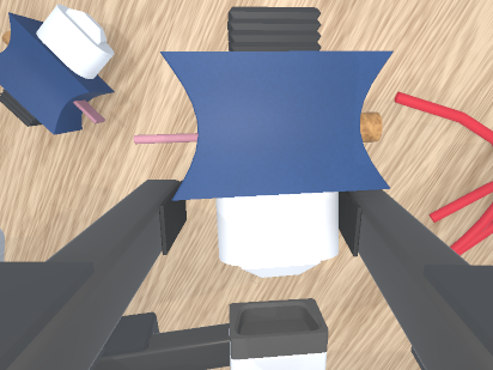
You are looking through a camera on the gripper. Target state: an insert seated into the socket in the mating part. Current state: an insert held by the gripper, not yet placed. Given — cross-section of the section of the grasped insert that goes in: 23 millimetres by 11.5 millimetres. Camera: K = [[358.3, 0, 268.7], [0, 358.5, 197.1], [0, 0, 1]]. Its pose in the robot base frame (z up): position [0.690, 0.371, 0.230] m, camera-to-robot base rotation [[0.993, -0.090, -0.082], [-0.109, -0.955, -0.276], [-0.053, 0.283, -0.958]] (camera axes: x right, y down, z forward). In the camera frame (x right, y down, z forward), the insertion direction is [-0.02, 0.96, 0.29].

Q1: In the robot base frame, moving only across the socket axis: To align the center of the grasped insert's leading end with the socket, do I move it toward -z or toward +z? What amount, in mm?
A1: 4.1 mm -z
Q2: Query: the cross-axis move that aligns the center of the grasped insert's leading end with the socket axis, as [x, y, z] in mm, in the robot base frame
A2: [-0.5, 0.1, -4.1]
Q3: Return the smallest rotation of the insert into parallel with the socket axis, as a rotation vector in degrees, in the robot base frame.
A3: [7, -1, -3]
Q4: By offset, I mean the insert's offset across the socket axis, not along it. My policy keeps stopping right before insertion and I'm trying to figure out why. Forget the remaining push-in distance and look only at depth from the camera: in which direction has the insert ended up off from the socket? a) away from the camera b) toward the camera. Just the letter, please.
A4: b
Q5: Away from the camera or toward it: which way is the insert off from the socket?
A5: toward
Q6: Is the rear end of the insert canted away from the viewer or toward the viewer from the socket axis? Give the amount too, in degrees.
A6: 7.6° away
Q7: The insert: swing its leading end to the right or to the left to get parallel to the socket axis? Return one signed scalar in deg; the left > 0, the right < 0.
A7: 3.3
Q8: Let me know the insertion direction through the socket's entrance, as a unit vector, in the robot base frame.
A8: [-0.13, -0.99, -0.01]
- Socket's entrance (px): [276, 316]
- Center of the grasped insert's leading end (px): [279, 272]
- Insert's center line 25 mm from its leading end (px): [276, 189]
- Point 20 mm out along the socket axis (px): [278, 261]
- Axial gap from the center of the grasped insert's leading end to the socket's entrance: 18.4 mm
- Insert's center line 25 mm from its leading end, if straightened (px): [281, 191]
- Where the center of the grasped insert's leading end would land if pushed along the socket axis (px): [277, 324]
